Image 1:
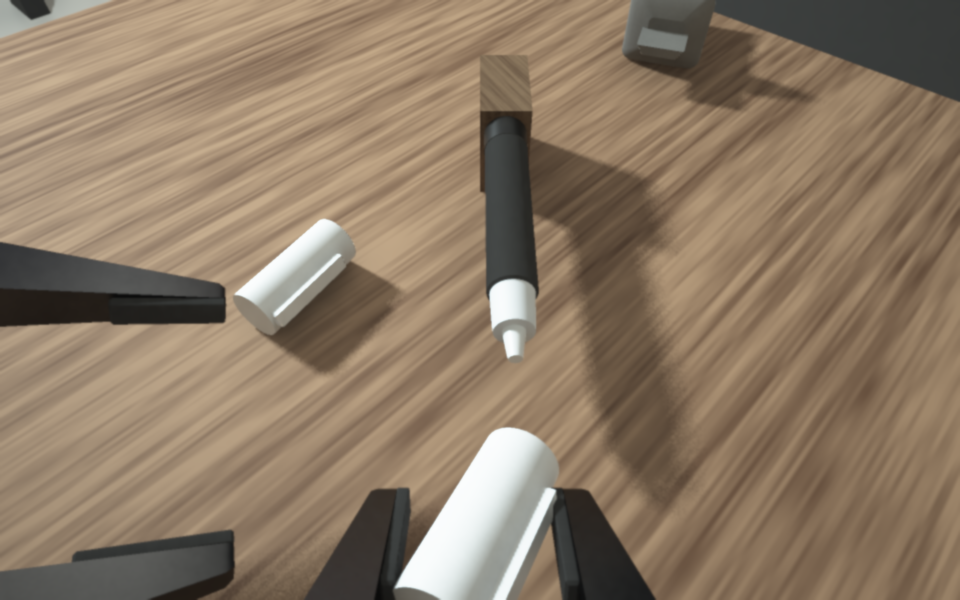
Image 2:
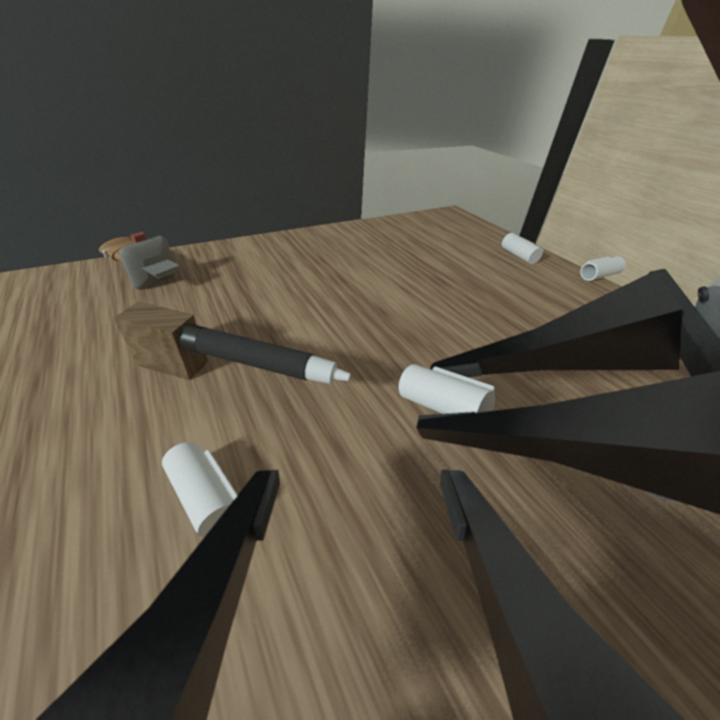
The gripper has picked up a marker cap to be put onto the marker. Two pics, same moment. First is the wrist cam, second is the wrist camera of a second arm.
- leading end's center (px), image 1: (522, 457)
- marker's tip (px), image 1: (515, 359)
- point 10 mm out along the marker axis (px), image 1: (517, 394)
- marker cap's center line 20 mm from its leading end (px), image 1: (479, 535)
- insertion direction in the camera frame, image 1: [0.00, -0.77, 0.64]
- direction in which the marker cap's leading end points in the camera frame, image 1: [0.43, -0.50, 0.75]
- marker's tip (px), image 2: (349, 377)
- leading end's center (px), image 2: (409, 380)
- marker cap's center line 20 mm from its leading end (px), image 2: (447, 395)
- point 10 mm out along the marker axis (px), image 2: (368, 382)
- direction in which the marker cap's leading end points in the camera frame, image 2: [-0.71, -0.27, 0.65]
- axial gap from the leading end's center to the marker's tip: 29 mm
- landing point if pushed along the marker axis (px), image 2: (349, 366)
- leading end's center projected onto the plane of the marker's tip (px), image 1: (516, 340)
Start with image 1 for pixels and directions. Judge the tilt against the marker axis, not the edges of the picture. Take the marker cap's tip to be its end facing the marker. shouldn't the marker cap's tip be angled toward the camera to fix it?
yes
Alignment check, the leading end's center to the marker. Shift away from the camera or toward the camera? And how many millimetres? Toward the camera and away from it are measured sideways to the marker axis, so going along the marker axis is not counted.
8 mm away
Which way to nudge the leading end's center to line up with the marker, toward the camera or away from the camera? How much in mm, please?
8 mm away
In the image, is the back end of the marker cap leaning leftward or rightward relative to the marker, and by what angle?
Leftward, 24°
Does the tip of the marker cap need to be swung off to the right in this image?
No.
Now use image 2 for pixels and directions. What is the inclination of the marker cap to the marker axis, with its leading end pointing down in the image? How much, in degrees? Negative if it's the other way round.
-7
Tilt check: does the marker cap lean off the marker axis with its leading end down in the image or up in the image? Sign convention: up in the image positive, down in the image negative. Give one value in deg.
7
